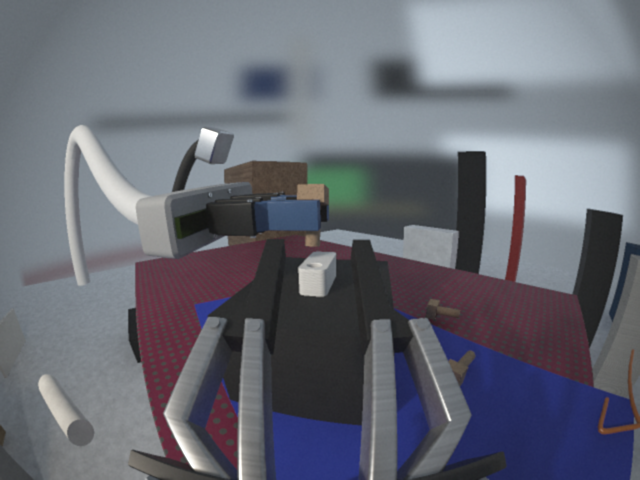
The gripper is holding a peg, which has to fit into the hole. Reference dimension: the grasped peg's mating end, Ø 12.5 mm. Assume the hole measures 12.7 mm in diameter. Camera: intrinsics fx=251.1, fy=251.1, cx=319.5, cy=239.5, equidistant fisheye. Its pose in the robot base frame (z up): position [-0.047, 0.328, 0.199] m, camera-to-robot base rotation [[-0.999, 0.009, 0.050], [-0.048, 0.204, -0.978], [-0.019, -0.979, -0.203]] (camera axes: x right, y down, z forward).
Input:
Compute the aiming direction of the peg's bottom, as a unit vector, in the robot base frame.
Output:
[0.03, 0.16, -0.99]

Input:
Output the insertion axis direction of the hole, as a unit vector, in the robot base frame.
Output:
[0.00, 0.00, -1.00]

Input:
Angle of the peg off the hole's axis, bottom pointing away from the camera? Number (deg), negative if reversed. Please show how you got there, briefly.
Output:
If it were straight, the peg would be seen about 77° from end-on
It's seen about 86° from end-on
Its top leans 86 - 77 = 9° away from the camera, so its bottom points toward the camera
Answer: -9
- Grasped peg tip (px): (312, 245)
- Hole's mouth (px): (314, 265)
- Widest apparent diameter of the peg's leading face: 14 px
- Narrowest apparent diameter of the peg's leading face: 1 px
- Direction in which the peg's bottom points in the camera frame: [-0.02, 1.00, 0.05]

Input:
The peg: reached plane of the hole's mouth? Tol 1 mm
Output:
No
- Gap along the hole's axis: 19.1 mm
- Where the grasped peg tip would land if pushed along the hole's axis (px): (313, 266)
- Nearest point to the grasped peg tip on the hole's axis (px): (313, 244)
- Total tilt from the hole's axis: 9°
